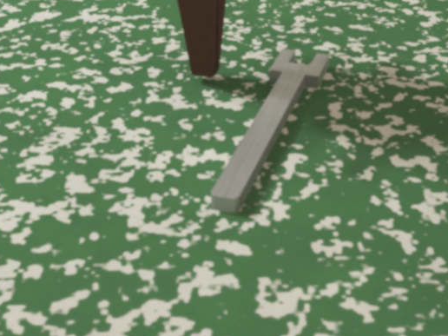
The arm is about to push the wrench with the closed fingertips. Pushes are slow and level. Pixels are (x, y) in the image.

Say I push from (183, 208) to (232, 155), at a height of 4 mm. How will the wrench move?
It slides along with almost no turn.
